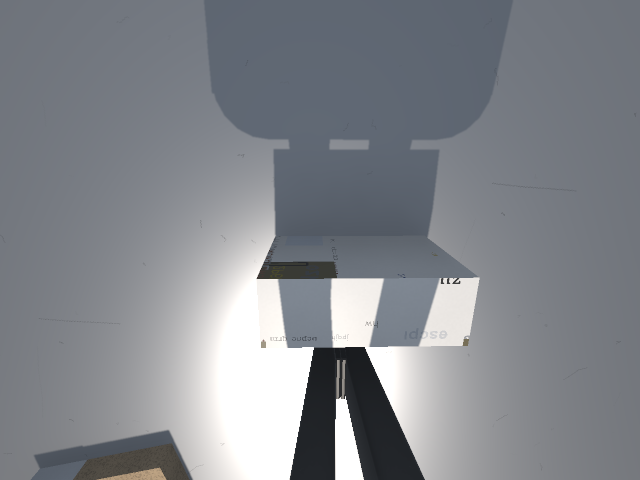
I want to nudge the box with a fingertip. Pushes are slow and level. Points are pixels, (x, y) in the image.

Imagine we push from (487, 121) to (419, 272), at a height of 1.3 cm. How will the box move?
It slides, and turns clockwise by about 30° (seen from above).
